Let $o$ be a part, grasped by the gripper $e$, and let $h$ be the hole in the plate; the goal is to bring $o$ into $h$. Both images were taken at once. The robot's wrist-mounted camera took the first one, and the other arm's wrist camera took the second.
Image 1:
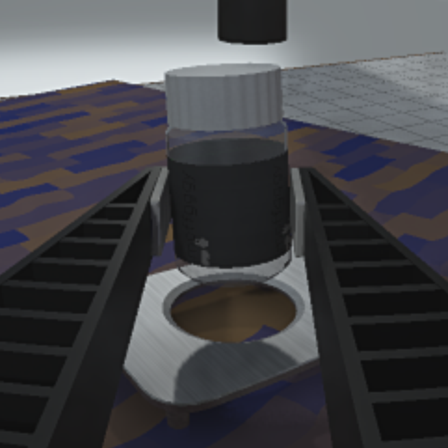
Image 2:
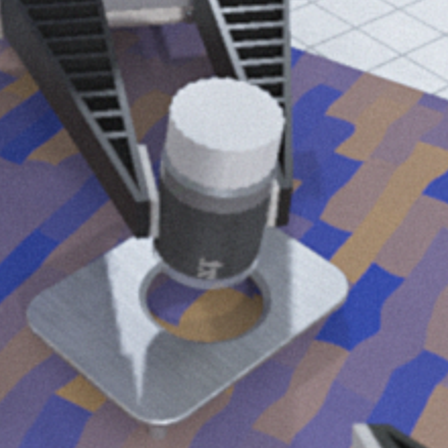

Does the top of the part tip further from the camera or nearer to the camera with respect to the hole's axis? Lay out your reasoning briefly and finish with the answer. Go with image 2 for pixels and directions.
If it were straight, the part would be seen about 48° from end-on
It's seen about 44° from end-on
Its top leans 48 - 44 = 4° nearer to the camera, so its leading end points further from the camera
=> nearer

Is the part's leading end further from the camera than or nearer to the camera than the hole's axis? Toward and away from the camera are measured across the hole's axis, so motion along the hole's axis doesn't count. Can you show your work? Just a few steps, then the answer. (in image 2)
Image 2: leading end at (203, 254), hole at (204, 295)
Image 1: leading end at (234, 266), hole at (233, 304)
Let g be the gap along the axis, d the offset away from image 2's camera, and s the offset to the right in image 2
s ≈ -1.1 mm
In image 2 it looks 11.1 mm out along the axis: 0.71 g + 0.7 d = 11.1
In image 1 it looks 9.6 mm out along the axis: 0.87 g - 0.48 d + 0.13 s = 9.6
Solving: g = 12.8 mm, d = 2.9 mm
=> further

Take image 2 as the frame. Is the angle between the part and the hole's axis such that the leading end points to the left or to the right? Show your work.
Leading end at (203, 254)
30 mm back along its center line: (217, 173)
If it were straight, that would be at (209, 167)
The difference has a component of 8.1 px to the right
At about 3.94 px/mm, that's 8.1 / 3.94 = 2.1 mm
Its top leans asin(2.1 / 30) = 4° that way, so its leading end points to the left
=> left
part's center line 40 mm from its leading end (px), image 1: (224, 109)
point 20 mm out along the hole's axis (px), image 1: (232, 236)
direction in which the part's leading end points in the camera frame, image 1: [0.05, 0.99, 0.09]
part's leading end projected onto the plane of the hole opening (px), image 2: (201, 288)
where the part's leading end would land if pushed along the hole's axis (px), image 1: (234, 310)
